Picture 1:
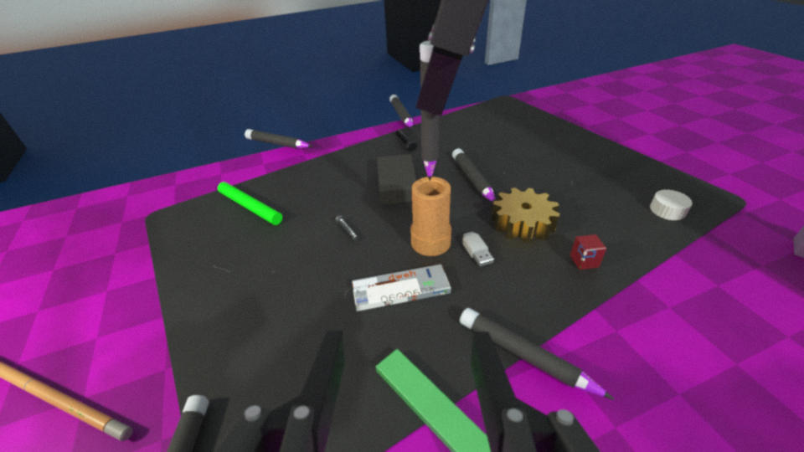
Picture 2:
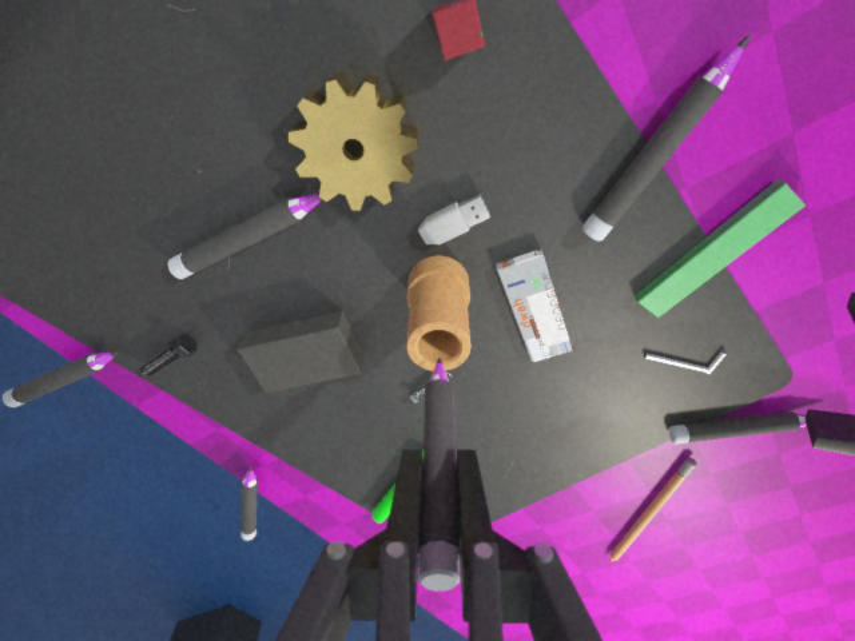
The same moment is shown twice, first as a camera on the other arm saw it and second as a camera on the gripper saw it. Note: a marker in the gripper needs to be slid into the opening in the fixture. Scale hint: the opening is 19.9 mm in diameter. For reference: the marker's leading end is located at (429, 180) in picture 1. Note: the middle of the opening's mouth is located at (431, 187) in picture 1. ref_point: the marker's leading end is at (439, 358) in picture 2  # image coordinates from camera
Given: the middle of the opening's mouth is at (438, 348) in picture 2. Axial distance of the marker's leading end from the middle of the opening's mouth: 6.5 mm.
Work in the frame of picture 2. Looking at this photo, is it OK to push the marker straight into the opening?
Yes. It's lined up and straight, so push it straight in.
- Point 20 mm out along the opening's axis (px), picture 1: (431, 165)
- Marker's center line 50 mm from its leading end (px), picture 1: (430, 119)
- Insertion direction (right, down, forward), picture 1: [0.05, 0.76, 0.64]
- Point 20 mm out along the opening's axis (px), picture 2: (438, 377)
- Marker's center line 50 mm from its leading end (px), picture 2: (439, 447)
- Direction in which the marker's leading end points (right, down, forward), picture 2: [0.02, -0.59, 0.80]
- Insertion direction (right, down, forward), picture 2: [0.02, -0.59, 0.81]
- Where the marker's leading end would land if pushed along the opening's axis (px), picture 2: (439, 349)
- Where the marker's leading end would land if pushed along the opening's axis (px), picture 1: (429, 187)
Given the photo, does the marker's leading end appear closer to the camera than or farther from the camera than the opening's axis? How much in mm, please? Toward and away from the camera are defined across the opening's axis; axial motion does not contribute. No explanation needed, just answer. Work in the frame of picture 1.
Closer, 0.2 mm
